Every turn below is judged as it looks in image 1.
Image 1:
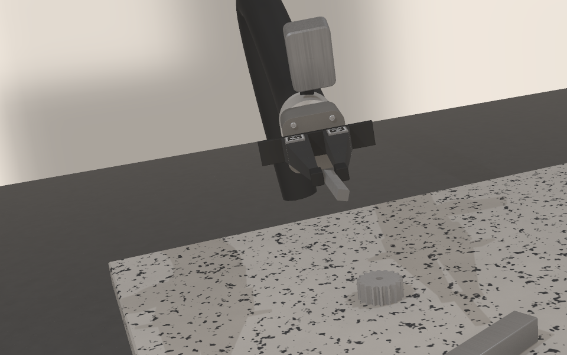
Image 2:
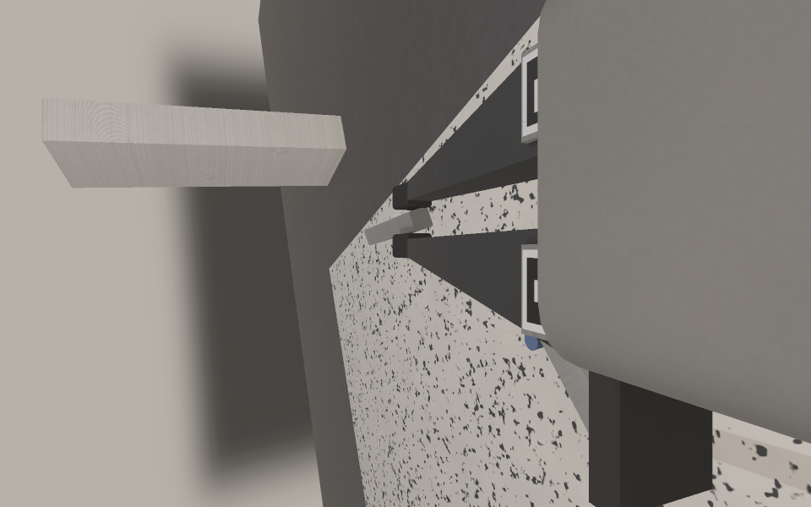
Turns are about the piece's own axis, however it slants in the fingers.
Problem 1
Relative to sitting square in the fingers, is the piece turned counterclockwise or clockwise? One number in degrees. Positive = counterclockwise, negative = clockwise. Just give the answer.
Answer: -18

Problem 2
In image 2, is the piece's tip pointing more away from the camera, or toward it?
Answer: Away
